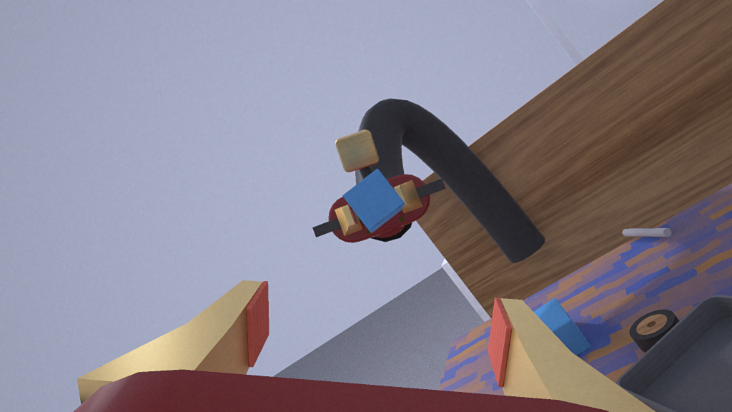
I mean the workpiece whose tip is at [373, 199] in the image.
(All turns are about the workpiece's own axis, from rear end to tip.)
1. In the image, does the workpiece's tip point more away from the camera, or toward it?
Toward
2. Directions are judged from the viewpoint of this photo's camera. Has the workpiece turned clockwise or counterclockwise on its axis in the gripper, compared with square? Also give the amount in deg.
Counterclockwise, 17.2 deg
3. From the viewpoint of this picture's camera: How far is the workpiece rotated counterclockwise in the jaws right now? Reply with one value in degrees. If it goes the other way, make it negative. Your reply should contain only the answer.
17.2
